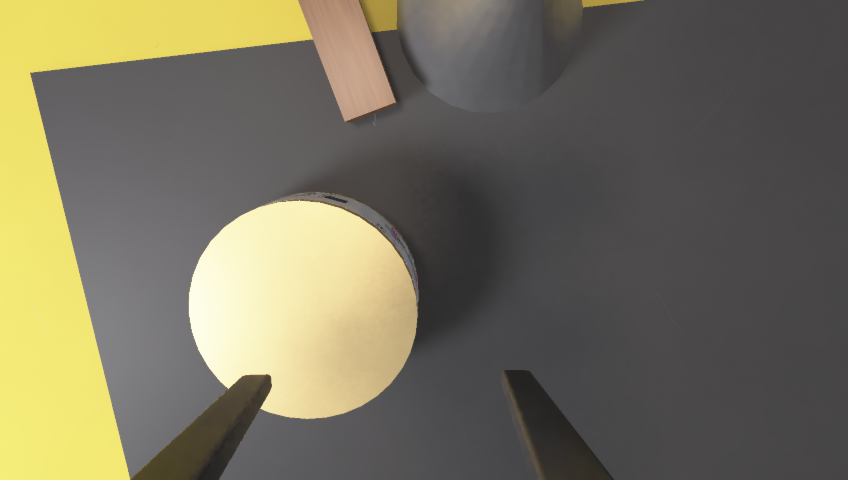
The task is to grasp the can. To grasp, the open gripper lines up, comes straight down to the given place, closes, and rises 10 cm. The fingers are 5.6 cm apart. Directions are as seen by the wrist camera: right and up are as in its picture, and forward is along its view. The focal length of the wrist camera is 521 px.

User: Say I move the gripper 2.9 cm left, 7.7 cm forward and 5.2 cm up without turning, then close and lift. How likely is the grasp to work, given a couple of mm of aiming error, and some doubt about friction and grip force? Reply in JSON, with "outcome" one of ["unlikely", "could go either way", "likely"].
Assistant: {"outcome": "unlikely"}
